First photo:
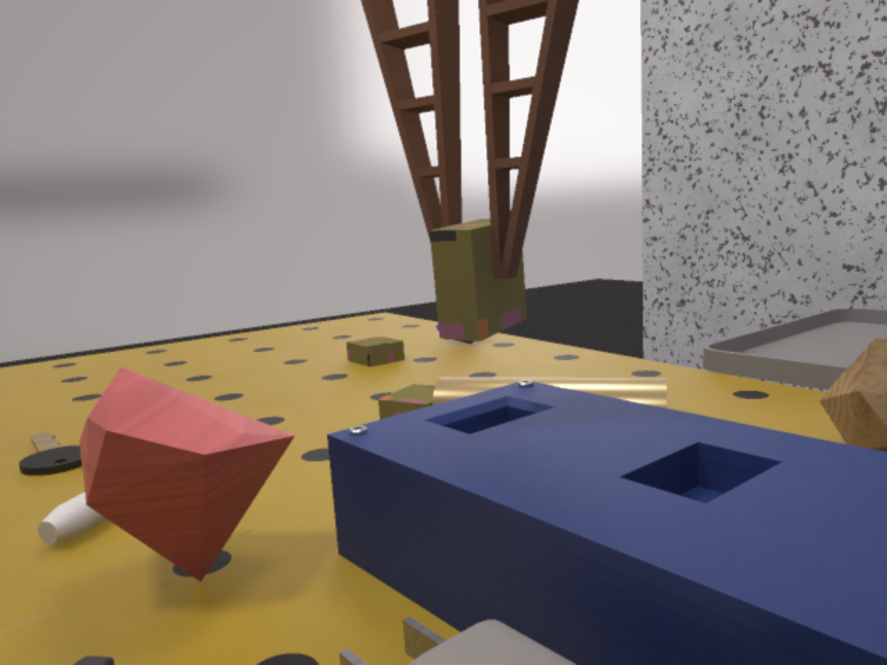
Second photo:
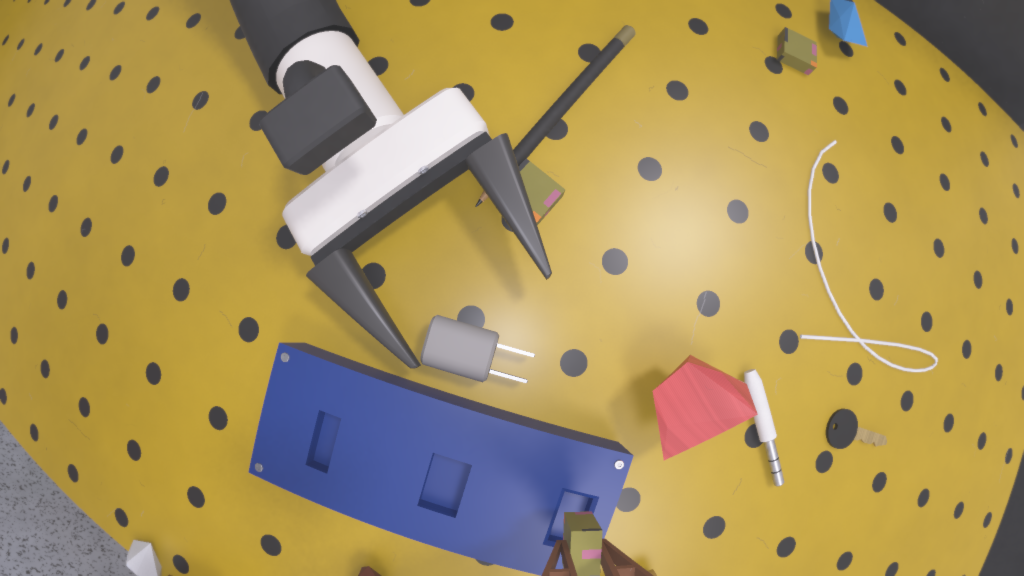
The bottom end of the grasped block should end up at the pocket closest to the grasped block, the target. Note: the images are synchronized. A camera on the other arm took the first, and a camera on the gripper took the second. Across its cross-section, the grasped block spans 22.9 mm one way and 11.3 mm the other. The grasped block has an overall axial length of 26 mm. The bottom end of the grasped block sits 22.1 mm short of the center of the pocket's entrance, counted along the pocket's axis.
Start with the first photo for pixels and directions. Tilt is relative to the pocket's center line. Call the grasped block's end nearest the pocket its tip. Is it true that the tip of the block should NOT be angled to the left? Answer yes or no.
no
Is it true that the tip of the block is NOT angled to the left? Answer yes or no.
yes
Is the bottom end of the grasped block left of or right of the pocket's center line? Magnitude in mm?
left, 0.3 mm
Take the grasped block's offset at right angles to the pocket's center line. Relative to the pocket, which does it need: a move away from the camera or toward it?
away
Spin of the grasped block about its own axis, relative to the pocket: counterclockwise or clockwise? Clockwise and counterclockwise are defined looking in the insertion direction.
counterclockwise
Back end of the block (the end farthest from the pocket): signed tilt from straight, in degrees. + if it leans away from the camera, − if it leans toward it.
-4°
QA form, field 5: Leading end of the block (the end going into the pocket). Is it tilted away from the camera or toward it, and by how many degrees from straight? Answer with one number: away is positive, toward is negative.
4°
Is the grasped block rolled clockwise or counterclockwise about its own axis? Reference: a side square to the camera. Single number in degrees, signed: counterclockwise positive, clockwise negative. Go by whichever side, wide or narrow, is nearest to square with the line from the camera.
-33
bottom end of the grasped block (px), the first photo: (484, 328)
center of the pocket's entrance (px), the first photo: (490, 413)
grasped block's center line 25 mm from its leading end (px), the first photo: (476, 226)
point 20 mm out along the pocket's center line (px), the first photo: (486, 336)
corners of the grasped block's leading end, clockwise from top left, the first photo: (439, 338), (489, 317), (527, 319), (479, 342)
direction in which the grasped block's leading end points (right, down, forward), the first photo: [0.09, 0.96, 0.25]
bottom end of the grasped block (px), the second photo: (576, 537)
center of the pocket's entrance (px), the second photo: (570, 521)
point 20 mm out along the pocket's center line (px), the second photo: (576, 538)
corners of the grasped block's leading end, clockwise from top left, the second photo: (563, 511), (591, 511), (589, 561), (562, 562)
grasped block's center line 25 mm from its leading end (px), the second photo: (585, 559)
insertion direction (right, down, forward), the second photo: [-0.01, 0.11, 0.99]
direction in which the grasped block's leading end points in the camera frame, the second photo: [0.00, 0.18, 0.98]
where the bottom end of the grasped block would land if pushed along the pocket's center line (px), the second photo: (570, 519)
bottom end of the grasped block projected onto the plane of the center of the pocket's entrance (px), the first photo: (489, 414)
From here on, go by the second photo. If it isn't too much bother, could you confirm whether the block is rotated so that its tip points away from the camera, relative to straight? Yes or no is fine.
Yes
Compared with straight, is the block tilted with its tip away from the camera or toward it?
It's tilted with its tip away from the camera.
